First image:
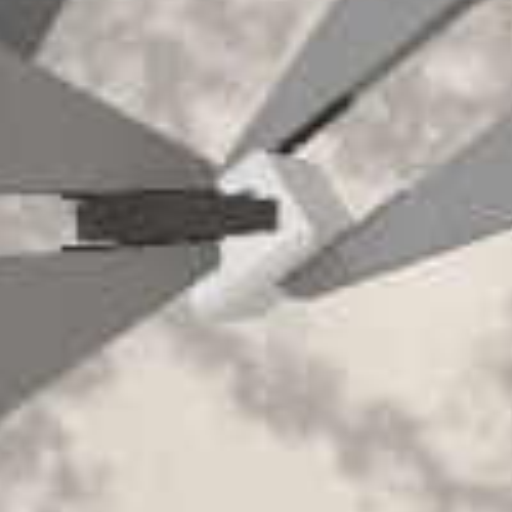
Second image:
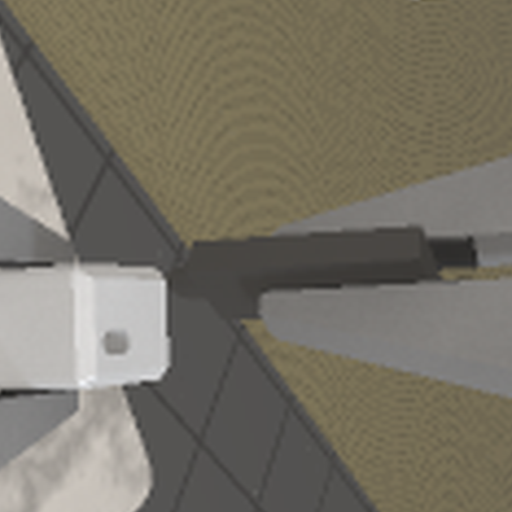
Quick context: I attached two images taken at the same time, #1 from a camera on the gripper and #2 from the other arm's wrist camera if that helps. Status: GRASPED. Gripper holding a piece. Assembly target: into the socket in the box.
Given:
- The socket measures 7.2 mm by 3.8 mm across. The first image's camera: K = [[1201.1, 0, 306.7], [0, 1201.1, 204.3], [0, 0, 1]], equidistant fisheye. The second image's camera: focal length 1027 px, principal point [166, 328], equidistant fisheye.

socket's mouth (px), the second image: [116, 342]
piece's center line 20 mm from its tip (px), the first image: [185, 217]
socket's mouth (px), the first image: [238, 205]
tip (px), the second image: [172, 283]
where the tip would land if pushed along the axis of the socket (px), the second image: [90, 288]
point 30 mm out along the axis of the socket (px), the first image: [139, 195]
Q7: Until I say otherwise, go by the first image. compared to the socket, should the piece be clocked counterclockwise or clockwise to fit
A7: counterclockwise
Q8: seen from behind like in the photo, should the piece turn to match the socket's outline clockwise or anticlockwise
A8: anticlockwise
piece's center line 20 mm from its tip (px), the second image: [312, 276]
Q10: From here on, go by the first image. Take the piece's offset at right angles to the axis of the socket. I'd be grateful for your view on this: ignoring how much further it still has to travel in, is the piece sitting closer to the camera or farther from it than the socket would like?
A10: closer
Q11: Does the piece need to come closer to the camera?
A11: No.
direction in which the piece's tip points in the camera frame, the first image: [0.43, 0.02, 0.90]
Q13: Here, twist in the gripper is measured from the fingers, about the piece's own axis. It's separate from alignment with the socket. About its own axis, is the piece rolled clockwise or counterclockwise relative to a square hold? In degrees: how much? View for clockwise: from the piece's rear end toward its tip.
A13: Unclear from this view: probably between 17° clockwise and 15° counterclockwise. A closer look or another angle would help.
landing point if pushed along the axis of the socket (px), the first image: [294, 222]
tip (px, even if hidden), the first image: [256, 219]
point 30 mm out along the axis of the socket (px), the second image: [307, 336]
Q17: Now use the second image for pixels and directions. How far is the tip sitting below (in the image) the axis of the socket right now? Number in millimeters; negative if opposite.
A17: -7.9
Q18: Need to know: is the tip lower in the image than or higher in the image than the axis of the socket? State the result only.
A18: higher
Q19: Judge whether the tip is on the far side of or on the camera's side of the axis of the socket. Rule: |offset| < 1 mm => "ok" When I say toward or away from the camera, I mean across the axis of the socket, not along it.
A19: camera's side
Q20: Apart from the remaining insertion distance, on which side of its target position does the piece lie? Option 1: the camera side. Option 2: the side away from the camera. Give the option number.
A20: 1
